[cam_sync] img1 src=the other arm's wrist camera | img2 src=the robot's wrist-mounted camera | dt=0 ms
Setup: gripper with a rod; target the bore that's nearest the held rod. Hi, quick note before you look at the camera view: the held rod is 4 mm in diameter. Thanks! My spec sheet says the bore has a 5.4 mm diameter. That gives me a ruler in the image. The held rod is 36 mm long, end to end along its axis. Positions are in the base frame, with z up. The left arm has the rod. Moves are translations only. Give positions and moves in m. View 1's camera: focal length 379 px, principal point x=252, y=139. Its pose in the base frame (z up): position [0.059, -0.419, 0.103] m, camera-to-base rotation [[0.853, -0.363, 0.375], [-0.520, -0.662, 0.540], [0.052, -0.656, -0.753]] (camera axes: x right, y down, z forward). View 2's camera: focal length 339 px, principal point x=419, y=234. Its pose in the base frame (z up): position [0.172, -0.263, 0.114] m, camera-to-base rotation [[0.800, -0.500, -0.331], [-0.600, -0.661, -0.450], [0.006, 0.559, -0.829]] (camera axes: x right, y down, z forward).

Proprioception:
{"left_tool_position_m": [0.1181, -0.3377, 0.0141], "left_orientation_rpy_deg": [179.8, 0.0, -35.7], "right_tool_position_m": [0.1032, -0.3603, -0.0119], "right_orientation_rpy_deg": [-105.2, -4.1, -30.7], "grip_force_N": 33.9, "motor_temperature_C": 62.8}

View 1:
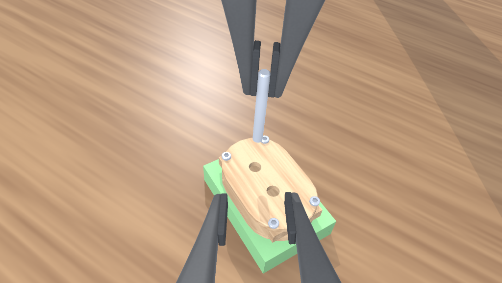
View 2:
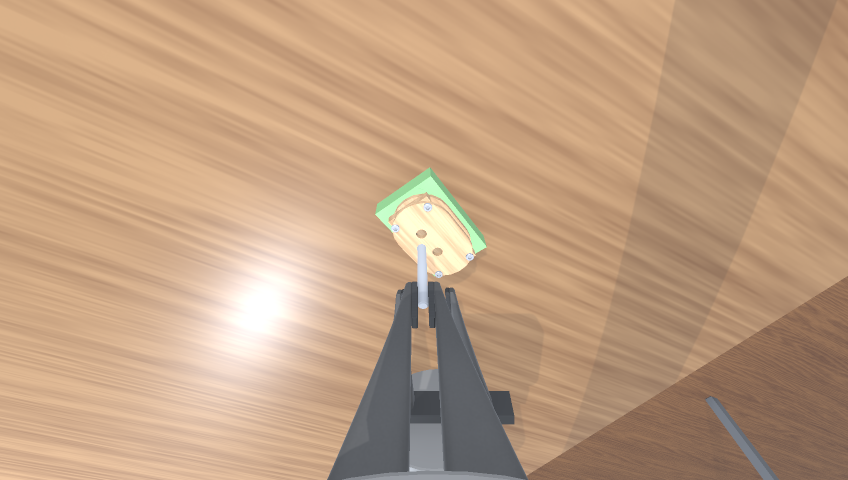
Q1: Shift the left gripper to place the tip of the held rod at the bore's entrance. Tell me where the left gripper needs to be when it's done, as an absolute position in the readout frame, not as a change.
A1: [0.1166, -0.3400, -0.0005]
